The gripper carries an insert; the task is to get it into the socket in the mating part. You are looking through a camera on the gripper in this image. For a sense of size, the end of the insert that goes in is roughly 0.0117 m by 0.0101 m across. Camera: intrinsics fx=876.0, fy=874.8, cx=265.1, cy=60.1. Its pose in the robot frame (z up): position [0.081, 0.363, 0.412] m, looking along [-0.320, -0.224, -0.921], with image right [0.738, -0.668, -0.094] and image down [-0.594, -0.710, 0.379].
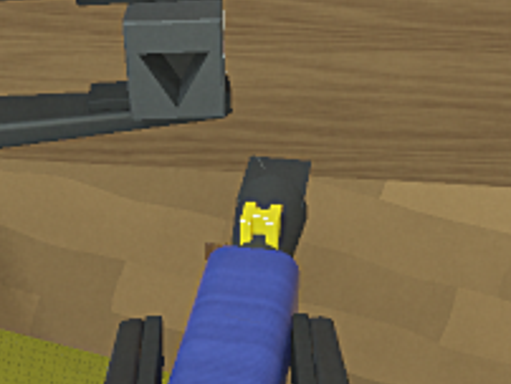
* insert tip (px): (280,172)
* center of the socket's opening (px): (175,71)
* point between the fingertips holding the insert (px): (226,337)
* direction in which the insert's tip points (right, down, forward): [0.14, -0.39, 0.91]
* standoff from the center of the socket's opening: 1 mm
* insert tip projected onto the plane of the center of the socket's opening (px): (280,169)

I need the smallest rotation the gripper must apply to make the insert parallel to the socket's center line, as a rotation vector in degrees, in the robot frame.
[7, 8, 0]

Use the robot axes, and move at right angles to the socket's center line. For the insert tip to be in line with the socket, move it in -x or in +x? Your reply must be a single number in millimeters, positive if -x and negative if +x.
0

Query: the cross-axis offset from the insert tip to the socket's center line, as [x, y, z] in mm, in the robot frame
[-0.1, 28.3, 2.8]

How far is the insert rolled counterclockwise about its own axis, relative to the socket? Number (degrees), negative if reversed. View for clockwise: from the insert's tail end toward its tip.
-2

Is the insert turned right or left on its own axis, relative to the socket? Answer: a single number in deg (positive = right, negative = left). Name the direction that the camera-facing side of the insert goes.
2

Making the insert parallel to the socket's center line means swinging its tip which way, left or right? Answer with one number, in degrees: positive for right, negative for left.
-10

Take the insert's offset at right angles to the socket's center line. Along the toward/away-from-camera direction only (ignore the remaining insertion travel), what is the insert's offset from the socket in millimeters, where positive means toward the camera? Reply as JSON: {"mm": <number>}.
{"mm": -21}

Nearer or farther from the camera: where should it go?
nearer

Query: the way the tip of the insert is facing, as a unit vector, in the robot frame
[0.04, -0.02, -1.00]

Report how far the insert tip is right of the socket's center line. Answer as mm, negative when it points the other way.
20
